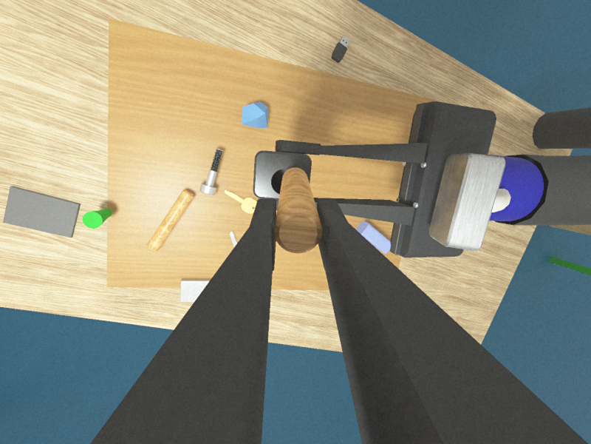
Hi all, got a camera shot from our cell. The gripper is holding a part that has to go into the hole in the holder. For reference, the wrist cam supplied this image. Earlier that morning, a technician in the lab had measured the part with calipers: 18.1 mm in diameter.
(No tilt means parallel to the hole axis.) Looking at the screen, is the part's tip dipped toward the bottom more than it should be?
No

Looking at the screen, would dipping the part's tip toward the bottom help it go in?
Yes

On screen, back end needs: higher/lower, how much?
Higher, 6°

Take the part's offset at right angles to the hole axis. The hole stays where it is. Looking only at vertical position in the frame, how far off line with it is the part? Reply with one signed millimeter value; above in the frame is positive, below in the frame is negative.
+1.9 mm

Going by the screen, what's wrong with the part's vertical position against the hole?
It's high

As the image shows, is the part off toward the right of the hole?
Yes
